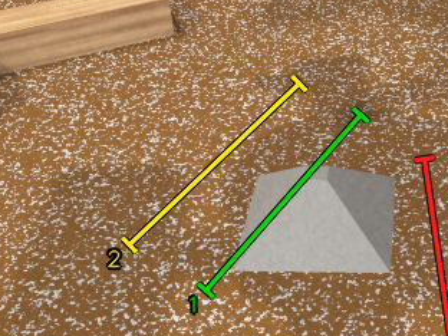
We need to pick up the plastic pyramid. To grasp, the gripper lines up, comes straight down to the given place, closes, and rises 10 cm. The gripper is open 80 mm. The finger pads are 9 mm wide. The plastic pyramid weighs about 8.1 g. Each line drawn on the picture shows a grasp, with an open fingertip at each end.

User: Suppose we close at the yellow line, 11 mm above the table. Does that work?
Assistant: No
